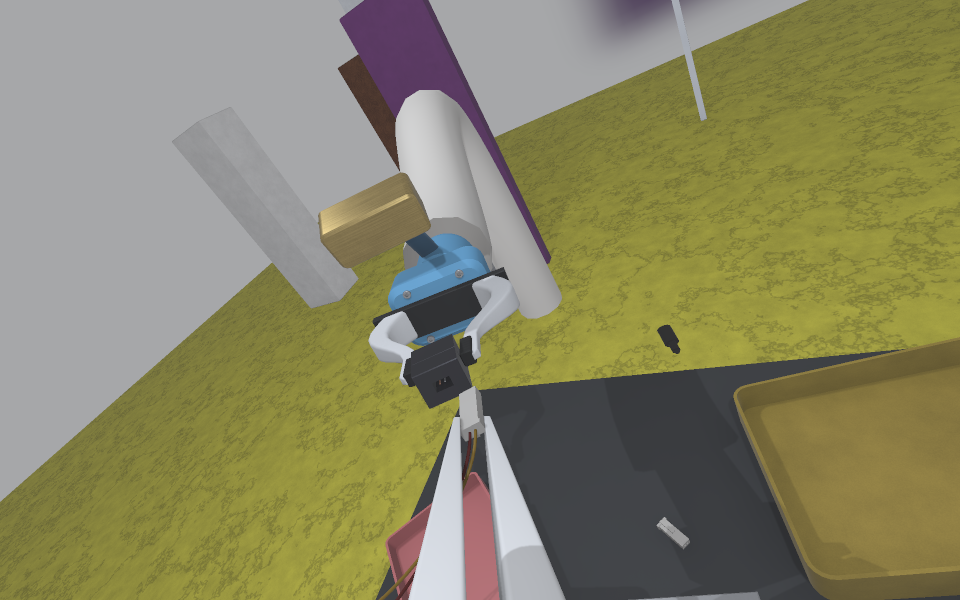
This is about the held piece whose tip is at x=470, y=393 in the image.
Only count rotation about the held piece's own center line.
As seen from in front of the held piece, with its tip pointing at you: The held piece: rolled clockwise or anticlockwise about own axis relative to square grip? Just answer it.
Clockwise
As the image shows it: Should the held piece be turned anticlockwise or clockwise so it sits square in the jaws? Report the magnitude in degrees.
Clockwise, 31°
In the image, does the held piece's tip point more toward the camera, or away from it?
Away
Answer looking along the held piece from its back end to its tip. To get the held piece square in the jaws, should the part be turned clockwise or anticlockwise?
Clockwise
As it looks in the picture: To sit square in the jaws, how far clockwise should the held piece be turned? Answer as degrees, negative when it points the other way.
+31
